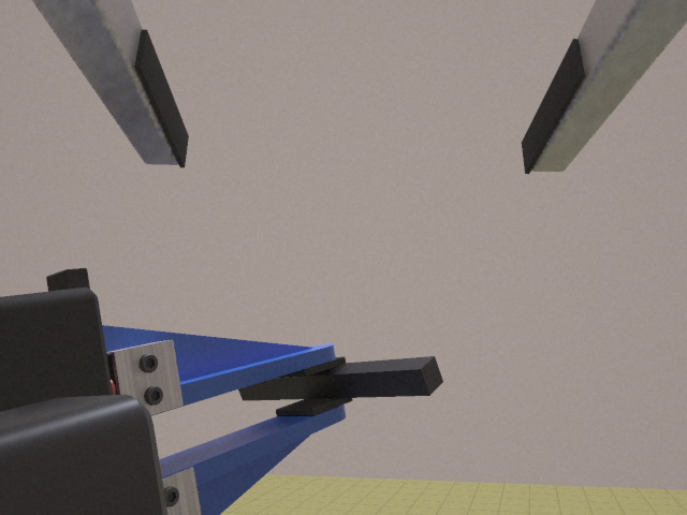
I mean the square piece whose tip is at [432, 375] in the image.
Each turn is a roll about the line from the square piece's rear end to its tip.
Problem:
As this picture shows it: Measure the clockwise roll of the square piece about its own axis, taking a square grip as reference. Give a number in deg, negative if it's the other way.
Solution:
-15
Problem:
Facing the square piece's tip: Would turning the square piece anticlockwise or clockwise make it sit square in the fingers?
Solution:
clockwise
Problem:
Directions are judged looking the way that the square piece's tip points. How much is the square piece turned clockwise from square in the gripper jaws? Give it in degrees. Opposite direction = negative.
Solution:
+15
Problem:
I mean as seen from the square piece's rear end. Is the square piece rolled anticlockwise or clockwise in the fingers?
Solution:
clockwise
